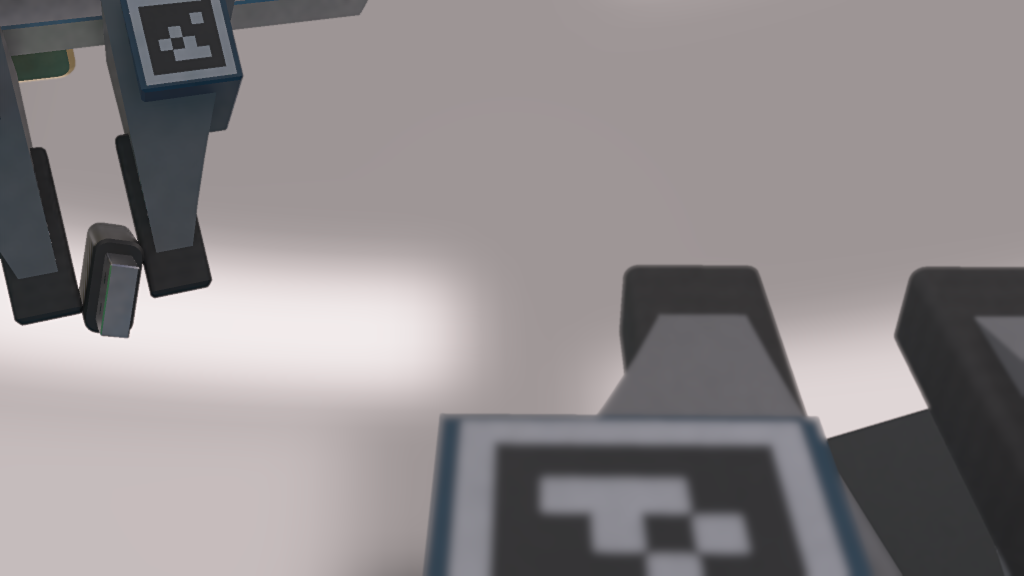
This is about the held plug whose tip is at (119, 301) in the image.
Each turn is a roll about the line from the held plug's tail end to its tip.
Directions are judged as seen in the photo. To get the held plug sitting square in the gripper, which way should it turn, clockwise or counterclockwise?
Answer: counterclockwise
